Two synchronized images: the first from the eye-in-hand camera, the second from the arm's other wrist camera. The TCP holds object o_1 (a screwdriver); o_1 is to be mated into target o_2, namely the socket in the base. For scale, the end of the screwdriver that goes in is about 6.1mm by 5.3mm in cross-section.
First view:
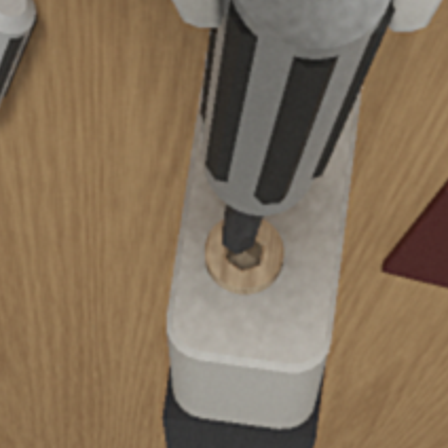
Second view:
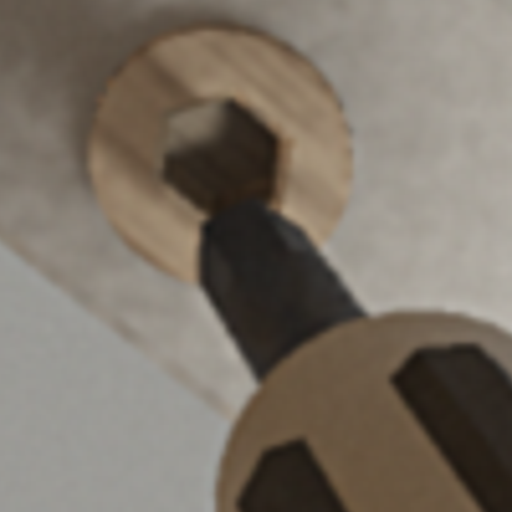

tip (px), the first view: (237, 237)
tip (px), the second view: (248, 251)
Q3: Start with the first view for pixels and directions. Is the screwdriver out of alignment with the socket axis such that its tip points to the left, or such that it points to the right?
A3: left
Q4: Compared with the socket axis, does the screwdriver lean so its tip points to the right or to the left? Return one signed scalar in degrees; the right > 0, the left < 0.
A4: -4
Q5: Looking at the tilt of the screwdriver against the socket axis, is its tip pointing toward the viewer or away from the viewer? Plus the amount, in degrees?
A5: 10° away
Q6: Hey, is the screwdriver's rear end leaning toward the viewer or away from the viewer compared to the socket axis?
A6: toward
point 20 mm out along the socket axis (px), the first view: (247, 191)
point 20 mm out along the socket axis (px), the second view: (217, 251)
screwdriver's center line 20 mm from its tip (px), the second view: (330, 375)
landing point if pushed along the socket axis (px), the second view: (248, 209)
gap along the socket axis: 10 mm
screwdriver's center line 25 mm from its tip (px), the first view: (252, 184)
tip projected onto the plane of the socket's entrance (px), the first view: (236, 263)
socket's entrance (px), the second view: (222, 162)
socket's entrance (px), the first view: (244, 250)
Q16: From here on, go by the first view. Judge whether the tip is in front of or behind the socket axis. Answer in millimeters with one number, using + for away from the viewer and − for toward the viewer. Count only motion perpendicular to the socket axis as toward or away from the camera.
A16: -3
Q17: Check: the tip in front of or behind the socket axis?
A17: in front
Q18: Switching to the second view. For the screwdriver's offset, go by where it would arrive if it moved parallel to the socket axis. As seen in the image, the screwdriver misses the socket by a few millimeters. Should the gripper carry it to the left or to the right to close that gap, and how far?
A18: To the left, 1 mm
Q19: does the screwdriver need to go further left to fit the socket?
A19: yes
